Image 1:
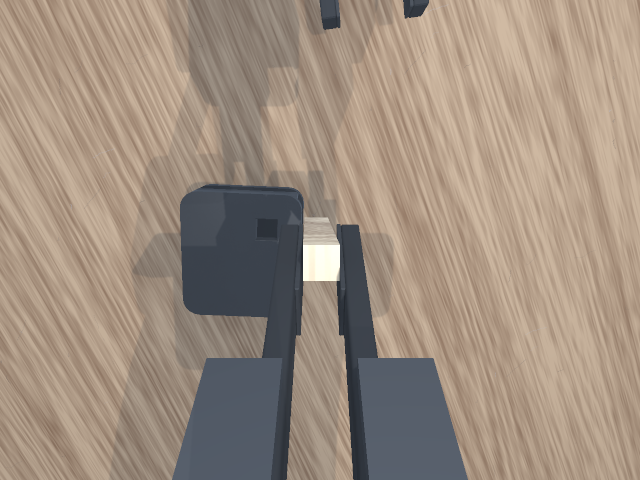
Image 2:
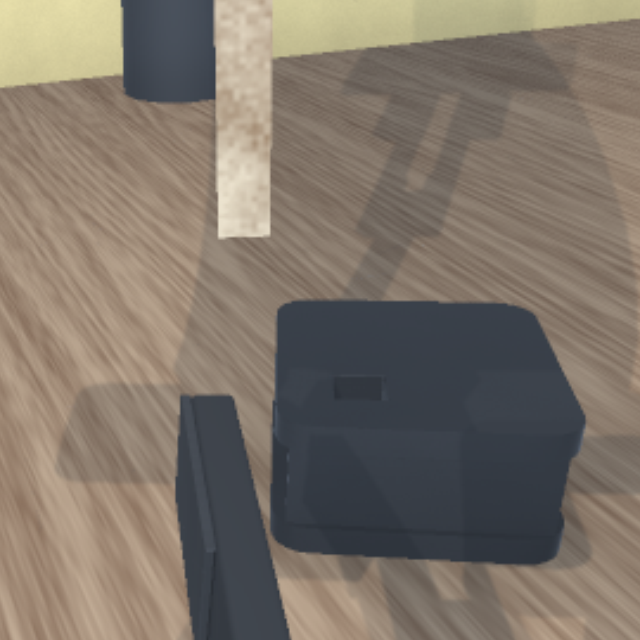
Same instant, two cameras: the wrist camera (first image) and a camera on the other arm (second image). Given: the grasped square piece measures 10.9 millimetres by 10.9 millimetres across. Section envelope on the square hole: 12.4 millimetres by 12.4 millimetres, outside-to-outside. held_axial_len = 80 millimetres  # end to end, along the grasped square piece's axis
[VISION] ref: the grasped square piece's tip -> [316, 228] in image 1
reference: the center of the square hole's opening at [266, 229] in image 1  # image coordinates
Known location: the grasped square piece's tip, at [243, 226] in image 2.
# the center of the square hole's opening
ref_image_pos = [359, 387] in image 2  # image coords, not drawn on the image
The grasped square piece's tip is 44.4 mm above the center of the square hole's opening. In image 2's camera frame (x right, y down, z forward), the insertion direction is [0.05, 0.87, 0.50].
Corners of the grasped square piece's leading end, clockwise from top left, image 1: [304, 217], [327, 217], [327, 240], [304, 240]
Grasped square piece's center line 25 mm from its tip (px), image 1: [317, 236]
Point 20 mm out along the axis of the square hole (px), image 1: [261, 238]
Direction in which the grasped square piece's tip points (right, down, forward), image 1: [-0.03, -0.15, 0.99]
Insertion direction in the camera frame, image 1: [0.00, -0.24, 0.97]
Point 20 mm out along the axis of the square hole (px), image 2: [366, 310]
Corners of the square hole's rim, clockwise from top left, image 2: [332, 374], [383, 376], [387, 399], [334, 398]
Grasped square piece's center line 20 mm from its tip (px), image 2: [243, 136]
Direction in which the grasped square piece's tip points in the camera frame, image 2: [0.09, 0.82, 0.57]
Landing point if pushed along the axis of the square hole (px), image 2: [238, 405]
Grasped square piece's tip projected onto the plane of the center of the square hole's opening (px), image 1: [316, 211]
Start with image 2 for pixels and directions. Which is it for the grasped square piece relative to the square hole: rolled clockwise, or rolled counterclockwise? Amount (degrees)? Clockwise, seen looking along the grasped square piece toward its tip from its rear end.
2 deg counterclockwise
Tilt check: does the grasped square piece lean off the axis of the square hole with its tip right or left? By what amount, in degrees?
1 deg right
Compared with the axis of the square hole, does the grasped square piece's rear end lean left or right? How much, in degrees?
1 deg left
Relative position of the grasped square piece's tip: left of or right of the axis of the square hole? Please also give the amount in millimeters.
28.1 mm left
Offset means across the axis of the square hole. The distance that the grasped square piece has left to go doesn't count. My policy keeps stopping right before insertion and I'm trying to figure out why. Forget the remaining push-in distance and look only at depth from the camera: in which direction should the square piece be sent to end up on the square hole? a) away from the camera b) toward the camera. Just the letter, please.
a
